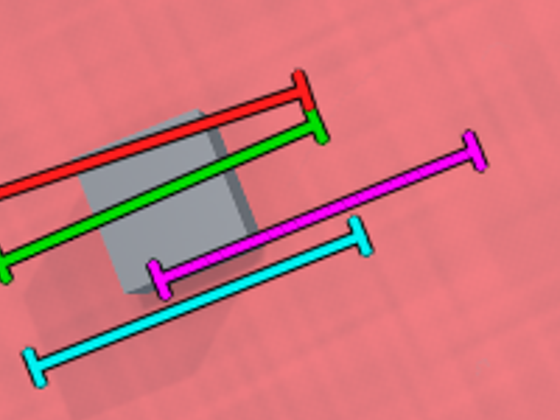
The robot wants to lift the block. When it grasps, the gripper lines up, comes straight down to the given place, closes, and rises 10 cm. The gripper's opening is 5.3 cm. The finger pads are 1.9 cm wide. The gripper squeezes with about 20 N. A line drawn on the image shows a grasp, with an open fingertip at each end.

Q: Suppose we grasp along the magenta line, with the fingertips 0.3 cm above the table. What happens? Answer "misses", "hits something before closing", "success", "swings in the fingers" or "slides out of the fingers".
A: hits something before closing
